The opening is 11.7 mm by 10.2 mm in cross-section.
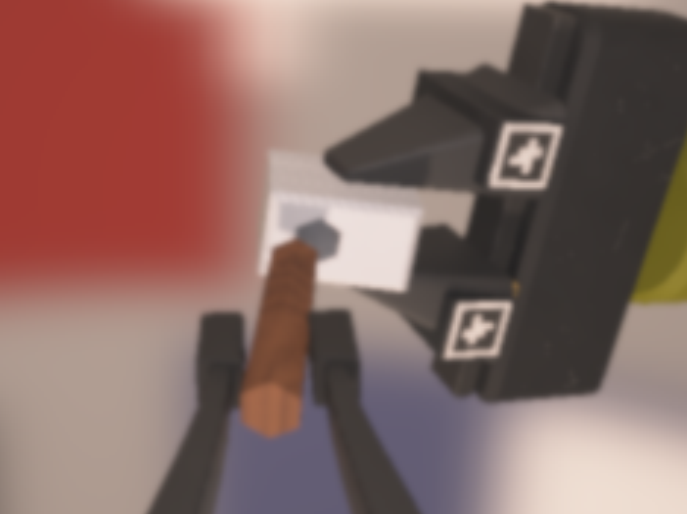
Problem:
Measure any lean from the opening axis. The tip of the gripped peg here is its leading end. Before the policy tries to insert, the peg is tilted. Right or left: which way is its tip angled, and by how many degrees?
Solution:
Right, 7 degrees

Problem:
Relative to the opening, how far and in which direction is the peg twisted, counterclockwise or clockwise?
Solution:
It's twisted 6° counterclockwise.

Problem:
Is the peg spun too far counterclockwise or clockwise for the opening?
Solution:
Counterclockwise

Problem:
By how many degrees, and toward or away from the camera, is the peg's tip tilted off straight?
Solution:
2 degrees, toward the camera.

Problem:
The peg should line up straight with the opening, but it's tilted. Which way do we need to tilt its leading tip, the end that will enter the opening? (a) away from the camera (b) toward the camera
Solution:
a

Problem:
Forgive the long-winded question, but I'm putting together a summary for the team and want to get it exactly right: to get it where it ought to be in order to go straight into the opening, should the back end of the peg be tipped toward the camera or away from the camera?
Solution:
Toward

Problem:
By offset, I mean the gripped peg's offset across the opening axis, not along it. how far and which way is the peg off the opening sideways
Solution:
5.3 mm left

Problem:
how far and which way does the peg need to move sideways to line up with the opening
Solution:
5.3 mm right

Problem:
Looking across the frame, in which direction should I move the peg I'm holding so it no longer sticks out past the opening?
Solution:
To the right.
